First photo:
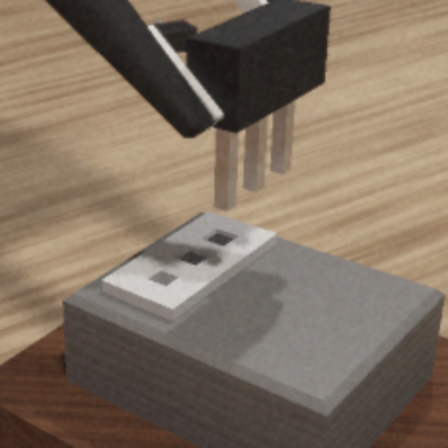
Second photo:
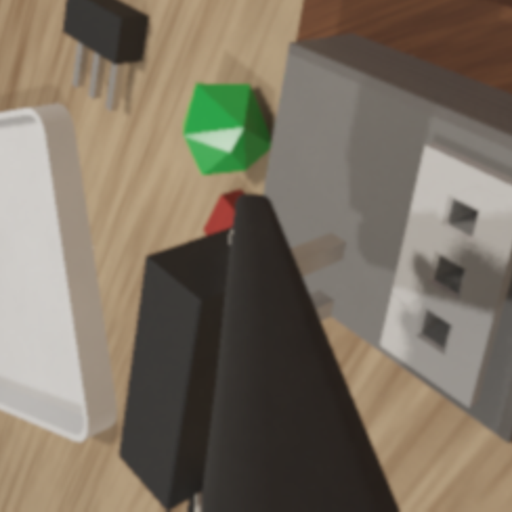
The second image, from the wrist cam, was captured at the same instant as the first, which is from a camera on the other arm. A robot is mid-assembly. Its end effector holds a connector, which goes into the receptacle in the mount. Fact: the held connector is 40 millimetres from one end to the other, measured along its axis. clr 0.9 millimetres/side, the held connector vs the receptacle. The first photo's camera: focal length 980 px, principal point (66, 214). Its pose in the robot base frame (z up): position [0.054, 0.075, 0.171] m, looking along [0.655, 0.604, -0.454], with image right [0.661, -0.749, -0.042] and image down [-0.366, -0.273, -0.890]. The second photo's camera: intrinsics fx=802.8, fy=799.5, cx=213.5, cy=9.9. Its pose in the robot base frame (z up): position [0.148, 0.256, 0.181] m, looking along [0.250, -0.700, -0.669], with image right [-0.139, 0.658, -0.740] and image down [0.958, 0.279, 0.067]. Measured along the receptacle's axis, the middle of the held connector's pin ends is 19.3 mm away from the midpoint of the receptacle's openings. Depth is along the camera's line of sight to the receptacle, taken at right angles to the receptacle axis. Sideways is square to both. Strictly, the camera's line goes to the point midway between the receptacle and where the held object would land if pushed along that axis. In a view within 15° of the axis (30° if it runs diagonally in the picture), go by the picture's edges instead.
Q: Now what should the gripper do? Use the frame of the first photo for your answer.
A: Move the connector 13.8 mm to the left and 0.9 mm away from the viewer. Then guide it straight in.
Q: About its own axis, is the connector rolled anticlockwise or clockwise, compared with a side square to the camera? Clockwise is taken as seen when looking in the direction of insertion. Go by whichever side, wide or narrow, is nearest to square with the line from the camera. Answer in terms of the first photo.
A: Clockwise
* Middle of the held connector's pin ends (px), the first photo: (253, 187)
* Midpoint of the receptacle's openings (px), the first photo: (192, 255)
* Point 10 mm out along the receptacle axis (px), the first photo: (193, 219)
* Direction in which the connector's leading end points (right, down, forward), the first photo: [0.04, 0.89, 0.46]
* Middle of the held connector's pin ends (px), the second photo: (325, 303)
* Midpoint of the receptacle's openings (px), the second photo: (446, 275)
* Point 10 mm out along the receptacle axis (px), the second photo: (416, 291)
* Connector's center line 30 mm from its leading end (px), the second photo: (203, 361)
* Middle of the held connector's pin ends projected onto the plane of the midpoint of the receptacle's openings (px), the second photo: (387, 273)
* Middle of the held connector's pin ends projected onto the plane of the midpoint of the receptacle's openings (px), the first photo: (249, 260)
